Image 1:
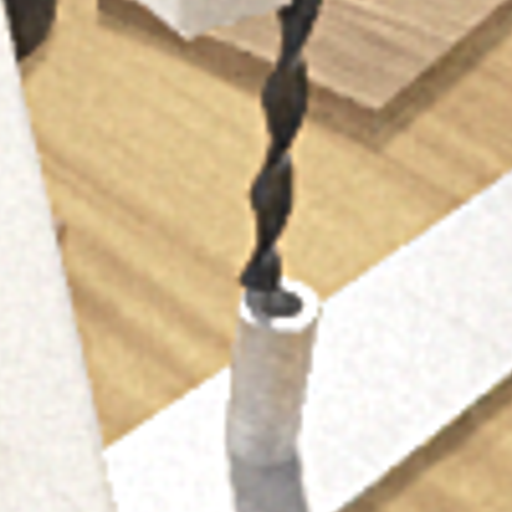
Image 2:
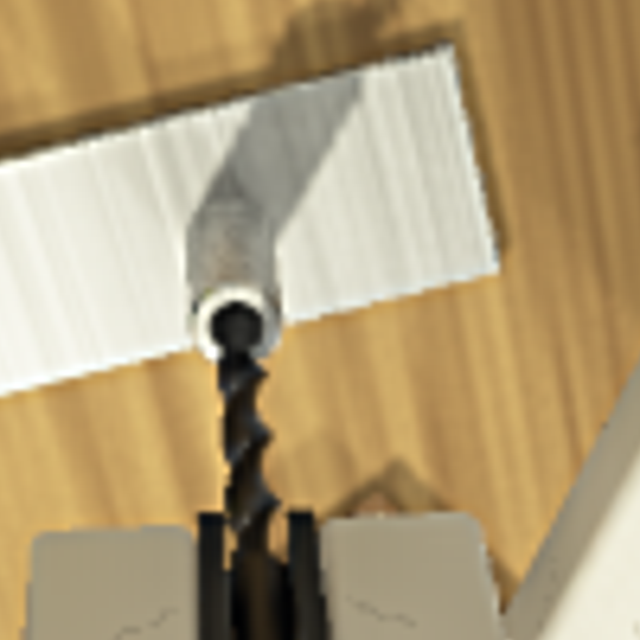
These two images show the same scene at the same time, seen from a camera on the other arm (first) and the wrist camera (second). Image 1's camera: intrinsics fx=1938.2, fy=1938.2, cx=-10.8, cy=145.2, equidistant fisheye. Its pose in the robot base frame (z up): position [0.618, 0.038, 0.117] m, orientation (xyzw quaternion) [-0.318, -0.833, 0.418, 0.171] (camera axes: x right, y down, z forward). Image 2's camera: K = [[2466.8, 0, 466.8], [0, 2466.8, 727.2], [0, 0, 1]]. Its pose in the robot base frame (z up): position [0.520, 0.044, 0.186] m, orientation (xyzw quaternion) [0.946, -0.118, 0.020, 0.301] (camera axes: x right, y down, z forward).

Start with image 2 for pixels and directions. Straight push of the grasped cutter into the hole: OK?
No. Shift the grasped cutter 0.0032 m toward the camera. Then slide it straight in.
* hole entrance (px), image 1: (281, 303)
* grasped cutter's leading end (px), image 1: (259, 284)
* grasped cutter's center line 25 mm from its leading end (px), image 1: (288, 66)
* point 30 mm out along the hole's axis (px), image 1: (319, 36)
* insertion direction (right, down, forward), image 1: [-0.02, 0.81, 0.59]
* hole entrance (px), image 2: (236, 327)
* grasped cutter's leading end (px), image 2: (241, 362)
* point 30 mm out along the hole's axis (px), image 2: (250, 505)
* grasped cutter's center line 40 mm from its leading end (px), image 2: (261, 616)
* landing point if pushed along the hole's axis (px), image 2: (241, 361)
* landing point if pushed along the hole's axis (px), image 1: (259, 285)

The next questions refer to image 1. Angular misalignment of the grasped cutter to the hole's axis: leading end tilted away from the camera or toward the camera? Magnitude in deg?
0°
